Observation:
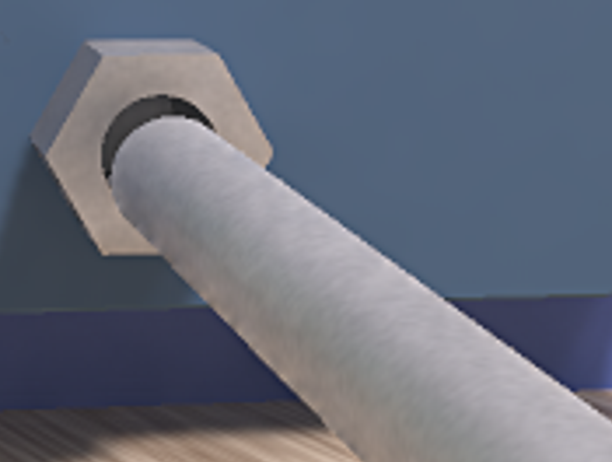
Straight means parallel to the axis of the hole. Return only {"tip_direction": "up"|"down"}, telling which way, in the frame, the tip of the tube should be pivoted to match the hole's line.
{"tip_direction": "down"}
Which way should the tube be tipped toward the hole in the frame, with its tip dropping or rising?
dropping
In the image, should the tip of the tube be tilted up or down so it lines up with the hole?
down
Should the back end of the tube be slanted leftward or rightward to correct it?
It should be slanted leftward.
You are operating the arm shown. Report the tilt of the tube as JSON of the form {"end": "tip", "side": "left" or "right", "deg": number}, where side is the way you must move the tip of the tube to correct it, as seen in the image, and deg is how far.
{"end": "tip", "side": "right", "deg": 4}
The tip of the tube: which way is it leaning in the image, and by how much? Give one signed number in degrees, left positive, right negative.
4°
